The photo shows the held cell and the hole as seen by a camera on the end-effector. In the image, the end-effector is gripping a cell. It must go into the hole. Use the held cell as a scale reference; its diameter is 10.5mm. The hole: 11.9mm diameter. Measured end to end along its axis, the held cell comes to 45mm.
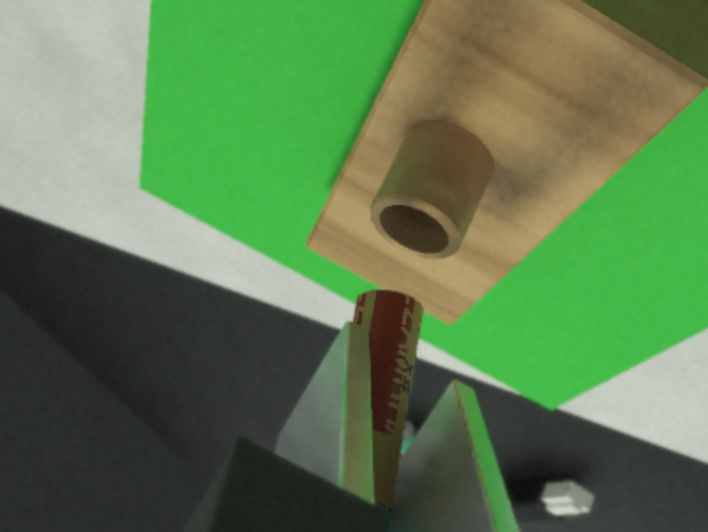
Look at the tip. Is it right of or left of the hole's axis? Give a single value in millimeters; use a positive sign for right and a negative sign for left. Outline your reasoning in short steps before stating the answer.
Tip at [390, 303], hole at [413, 230]
Gap along the axis ≈ 13.2 mm
Pushed straight in, it lands at [422, 235]
Its miss has a component of 9.6 px right
Scale that way ≈ 6.28 px/mm
Offset = 9.6 / 6.28 = 1.5 mm
Answer: 1.5
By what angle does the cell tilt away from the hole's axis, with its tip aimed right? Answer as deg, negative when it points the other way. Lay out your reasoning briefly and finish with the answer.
Tip at [390, 303]
10 mm back along its center line: [380, 363]
If it were straight, that would be at [365, 357]
The difference has a component of 16.2 px right
At about 6.59 px/mm, that's 16.2 / 6.59 = 2.5 mm
Its back end leans asin(2.5 / 10) = 14° that way, so its tip points left
Answer: -14
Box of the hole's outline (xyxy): [379, 205, 448, 253]
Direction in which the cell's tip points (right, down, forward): [0.16, -0.95, 0.26]
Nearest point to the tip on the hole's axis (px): [381, 297]
